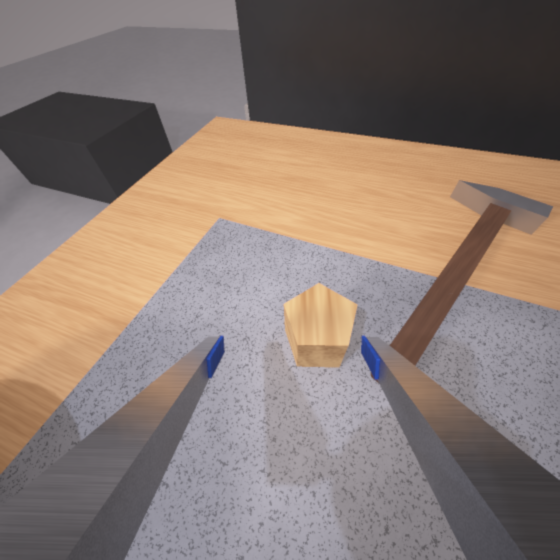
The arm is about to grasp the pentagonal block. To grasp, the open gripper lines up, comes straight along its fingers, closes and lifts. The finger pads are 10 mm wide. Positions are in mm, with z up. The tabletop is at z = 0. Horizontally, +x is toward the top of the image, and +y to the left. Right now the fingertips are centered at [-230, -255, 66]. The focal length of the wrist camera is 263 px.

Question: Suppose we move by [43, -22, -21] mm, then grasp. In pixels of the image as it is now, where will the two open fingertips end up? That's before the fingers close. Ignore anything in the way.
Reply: [269, 298] and [375, 298]

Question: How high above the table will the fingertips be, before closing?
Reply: 44 mm

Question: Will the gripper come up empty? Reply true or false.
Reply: true

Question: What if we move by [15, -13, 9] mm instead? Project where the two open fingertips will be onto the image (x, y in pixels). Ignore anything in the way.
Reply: [247, 311] and [383, 311]

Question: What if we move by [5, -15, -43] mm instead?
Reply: [260, 361] and [369, 362]
